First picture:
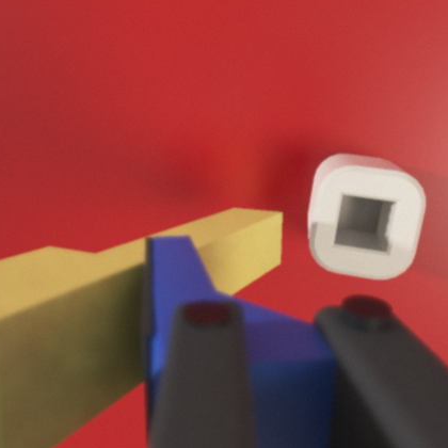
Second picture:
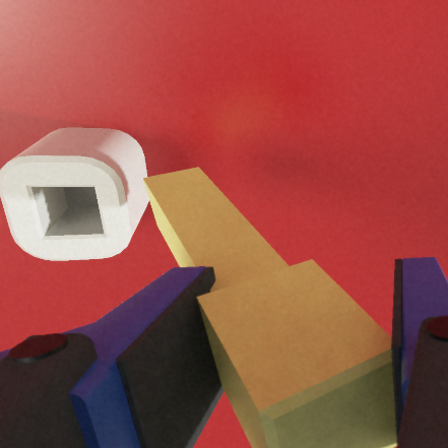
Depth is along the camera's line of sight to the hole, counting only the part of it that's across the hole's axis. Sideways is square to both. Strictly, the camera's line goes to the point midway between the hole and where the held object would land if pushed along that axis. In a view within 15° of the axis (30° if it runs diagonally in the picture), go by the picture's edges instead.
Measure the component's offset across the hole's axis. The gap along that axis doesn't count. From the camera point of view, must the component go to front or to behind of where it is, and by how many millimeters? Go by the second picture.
To behind, 17.9 mm
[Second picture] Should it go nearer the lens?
No
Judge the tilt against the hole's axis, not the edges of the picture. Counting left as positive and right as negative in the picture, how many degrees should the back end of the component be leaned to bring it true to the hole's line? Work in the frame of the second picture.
15°
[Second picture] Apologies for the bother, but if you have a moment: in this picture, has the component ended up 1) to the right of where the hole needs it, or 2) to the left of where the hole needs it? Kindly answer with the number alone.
1
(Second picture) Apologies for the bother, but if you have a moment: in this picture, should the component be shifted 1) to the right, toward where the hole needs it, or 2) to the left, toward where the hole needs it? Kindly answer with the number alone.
2
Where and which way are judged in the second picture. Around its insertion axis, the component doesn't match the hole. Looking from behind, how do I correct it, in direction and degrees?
Clockwise by 7°
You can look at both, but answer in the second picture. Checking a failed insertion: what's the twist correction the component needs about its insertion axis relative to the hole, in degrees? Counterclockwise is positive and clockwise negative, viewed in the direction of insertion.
-7°
